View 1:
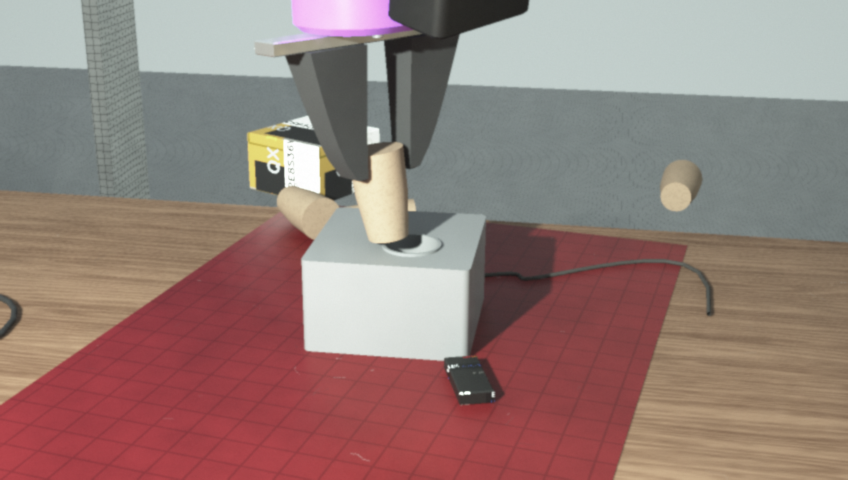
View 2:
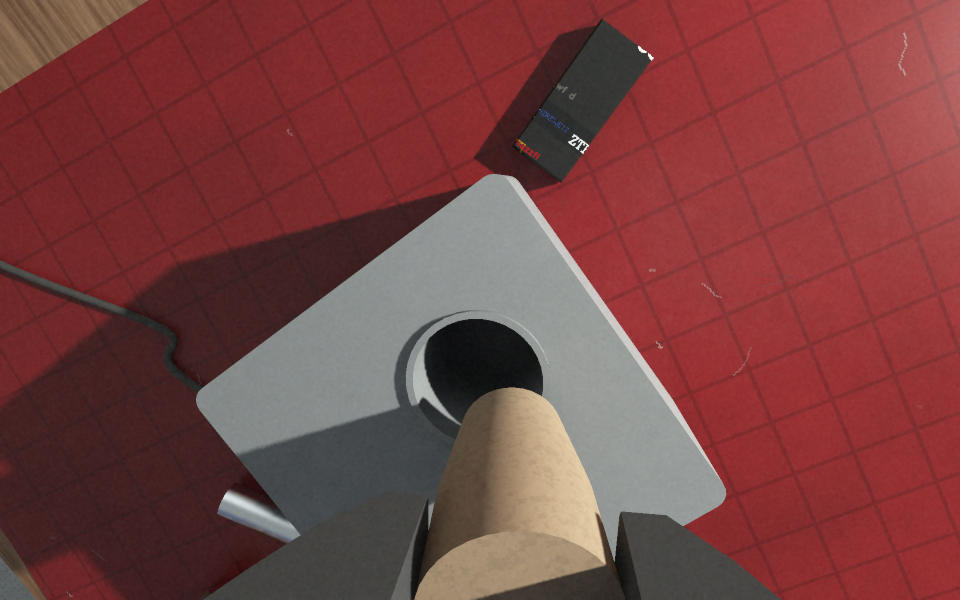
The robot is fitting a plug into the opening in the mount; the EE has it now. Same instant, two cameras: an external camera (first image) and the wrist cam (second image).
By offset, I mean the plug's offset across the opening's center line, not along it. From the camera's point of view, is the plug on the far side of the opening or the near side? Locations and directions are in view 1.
The far side

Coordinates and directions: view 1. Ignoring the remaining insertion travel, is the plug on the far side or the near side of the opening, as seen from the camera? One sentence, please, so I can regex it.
It is on the far side.
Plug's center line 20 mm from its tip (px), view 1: (382, 197)
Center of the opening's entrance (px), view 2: (477, 382)
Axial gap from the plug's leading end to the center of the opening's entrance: 3 mm

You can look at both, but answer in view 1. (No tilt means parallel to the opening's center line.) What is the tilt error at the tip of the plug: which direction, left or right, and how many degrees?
Right, 8°
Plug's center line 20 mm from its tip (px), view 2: (514, 498)

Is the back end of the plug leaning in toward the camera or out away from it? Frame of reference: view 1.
away

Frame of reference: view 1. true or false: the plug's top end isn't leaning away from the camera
false

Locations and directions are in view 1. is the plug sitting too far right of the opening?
no

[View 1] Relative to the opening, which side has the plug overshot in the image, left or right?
Left
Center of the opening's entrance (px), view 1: (411, 243)
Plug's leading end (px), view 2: (511, 432)
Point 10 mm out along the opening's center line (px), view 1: (411, 224)
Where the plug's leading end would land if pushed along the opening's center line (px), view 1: (388, 242)
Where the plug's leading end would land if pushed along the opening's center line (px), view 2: (512, 426)
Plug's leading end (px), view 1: (388, 236)

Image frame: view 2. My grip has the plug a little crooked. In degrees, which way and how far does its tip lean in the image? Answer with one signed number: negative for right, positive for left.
5°

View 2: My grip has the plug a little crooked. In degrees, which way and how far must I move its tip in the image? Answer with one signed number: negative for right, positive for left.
-5°
